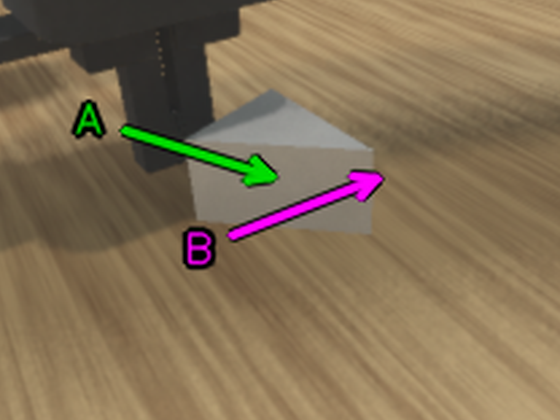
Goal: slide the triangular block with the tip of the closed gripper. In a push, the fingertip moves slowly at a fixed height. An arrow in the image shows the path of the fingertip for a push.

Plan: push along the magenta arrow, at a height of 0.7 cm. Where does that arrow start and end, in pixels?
From [232, 235] to [377, 178]

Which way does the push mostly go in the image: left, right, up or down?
right

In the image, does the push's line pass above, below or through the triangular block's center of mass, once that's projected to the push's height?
Below it

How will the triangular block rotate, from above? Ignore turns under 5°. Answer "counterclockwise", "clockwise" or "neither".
counterclockwise
